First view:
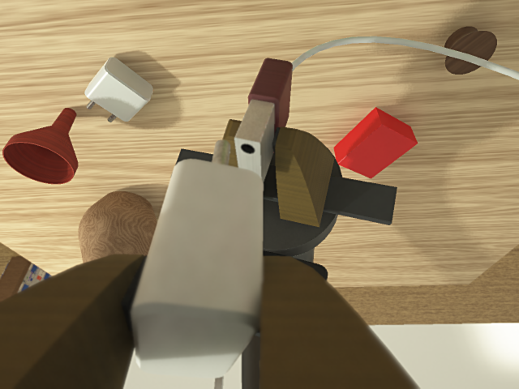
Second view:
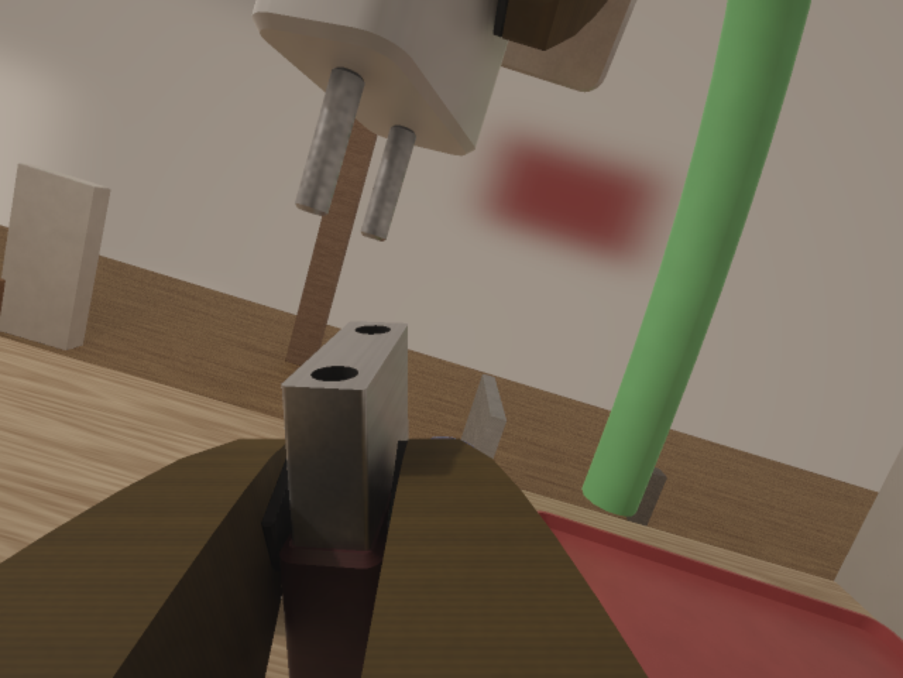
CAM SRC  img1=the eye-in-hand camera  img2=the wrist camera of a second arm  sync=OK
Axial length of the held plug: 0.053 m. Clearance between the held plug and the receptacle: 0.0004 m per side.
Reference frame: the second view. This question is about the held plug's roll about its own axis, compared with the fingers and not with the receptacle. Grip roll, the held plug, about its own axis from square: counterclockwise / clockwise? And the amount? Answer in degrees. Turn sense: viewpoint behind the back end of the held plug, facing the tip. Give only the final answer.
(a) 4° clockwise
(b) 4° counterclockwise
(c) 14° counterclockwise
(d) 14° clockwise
d
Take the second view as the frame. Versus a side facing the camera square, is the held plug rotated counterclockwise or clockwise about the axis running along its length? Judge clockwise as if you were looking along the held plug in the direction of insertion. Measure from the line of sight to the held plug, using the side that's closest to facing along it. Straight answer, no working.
Clockwise
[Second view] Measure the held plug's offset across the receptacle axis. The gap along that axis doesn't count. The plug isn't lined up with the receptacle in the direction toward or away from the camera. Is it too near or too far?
Too far
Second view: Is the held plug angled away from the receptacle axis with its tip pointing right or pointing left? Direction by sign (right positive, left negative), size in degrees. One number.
-18
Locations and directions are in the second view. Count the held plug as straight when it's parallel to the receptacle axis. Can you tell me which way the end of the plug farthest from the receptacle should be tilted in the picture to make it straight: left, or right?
Left
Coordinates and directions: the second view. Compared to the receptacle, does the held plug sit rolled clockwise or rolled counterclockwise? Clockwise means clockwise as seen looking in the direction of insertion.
Clockwise
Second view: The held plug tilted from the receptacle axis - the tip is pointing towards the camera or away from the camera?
Towards
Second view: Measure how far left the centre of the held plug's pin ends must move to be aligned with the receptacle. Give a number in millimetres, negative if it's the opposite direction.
-1.0
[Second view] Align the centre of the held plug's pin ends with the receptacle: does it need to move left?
No
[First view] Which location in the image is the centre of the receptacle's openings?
x=249, y=165
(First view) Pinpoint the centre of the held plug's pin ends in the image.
x=217, y=168
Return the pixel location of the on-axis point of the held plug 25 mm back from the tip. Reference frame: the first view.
x=207, y=234
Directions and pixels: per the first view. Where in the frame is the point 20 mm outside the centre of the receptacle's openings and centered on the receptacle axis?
x=231, y=211
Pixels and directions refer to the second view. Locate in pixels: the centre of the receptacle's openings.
x=356, y=348
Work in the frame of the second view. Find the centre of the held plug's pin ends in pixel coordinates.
x=344, y=227
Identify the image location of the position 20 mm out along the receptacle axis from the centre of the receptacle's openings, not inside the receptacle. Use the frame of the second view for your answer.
x=351, y=184
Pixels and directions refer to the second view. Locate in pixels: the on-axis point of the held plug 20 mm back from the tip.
x=383, y=92
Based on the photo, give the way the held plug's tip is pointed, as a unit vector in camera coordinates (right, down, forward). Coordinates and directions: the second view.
[-0.30, 0.95, 0.09]
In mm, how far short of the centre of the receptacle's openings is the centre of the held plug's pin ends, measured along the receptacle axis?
14.0 mm
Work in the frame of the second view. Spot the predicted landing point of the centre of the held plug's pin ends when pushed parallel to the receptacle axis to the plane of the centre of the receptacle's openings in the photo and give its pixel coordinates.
x=347, y=319
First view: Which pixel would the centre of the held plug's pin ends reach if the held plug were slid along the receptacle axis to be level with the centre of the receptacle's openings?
x=232, y=135
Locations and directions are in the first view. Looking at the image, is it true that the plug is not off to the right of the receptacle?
Yes
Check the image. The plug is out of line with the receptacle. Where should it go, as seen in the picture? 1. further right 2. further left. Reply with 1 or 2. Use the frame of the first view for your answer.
1
